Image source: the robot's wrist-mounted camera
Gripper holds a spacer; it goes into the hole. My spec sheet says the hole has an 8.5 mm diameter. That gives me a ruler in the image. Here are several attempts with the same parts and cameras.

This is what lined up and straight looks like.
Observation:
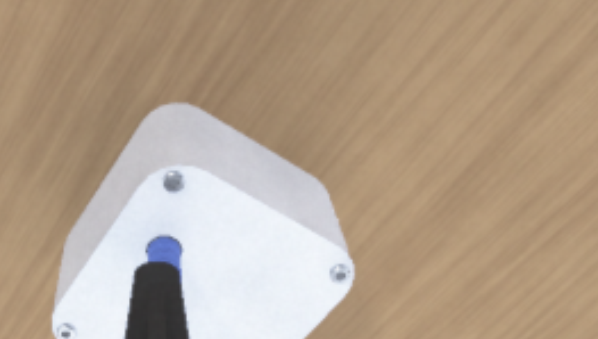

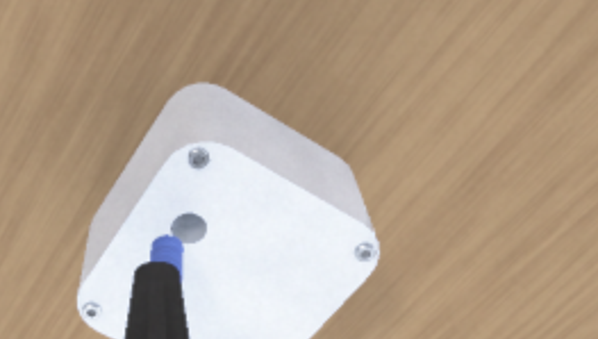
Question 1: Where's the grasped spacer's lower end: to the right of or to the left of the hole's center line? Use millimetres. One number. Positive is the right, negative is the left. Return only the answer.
-5.0
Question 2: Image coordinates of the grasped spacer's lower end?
x=167, y=248
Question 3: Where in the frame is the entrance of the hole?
x=189, y=228
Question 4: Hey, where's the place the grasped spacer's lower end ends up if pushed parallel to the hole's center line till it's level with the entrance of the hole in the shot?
x=167, y=237
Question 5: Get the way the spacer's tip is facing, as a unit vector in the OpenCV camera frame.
[0.05, -0.65, 0.76]

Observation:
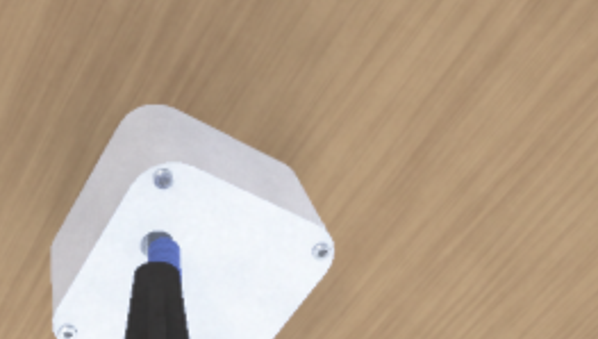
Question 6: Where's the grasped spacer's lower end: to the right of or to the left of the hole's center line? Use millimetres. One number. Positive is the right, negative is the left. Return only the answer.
1.3
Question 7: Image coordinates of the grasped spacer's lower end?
x=164, y=251
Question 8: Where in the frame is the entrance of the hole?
x=157, y=245
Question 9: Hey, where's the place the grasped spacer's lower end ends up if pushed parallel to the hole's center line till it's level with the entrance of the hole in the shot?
x=159, y=230
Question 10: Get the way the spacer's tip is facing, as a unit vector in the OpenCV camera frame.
[0.00, -0.60, 0.80]

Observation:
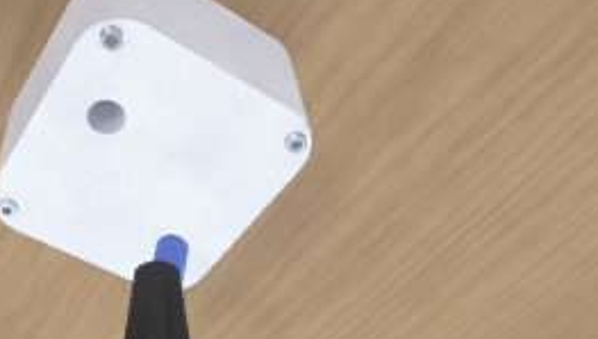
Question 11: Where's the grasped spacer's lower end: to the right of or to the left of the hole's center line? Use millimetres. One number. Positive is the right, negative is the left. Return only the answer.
14.7
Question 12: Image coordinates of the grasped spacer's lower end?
x=172, y=247
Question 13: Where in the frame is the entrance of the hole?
x=106, y=117
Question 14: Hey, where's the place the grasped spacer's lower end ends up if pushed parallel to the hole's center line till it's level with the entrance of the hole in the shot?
x=171, y=217
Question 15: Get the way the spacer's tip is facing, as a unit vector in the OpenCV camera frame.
[0.13, -0.66, 0.73]

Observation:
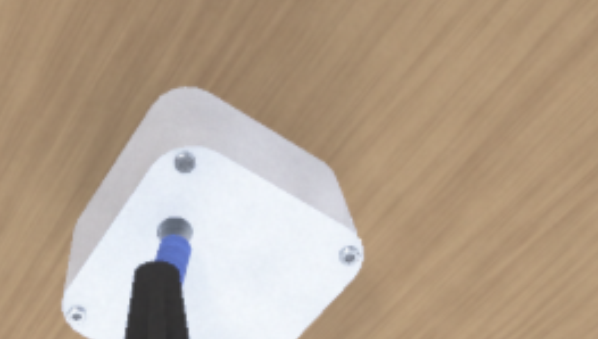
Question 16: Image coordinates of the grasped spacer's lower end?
x=175, y=248
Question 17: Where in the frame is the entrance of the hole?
x=174, y=232
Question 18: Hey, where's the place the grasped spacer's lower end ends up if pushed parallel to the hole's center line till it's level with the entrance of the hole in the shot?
x=175, y=237
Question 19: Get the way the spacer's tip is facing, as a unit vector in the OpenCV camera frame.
[0.19, -0.66, 0.73]
